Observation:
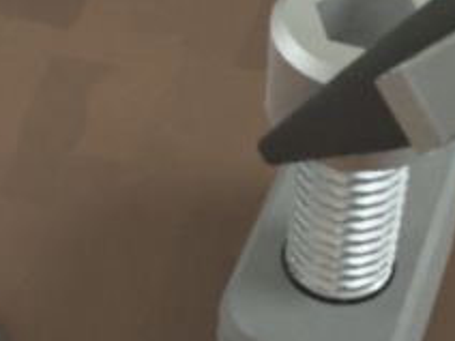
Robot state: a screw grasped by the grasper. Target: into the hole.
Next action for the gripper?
It's lined up and straight, so guide it straight in.
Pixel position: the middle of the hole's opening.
[337, 260]
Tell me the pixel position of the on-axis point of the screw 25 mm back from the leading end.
[350, 168]
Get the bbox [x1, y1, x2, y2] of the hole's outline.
[280, 217, 395, 305]
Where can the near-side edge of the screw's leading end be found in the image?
[334, 297]
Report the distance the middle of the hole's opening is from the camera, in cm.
27.7 cm
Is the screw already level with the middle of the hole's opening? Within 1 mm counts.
Yes
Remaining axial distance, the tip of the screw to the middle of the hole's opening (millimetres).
0 mm
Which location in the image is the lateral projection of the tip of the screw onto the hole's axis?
[338, 259]
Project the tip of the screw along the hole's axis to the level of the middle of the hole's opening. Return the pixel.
[338, 260]
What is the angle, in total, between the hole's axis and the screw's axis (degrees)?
0.1
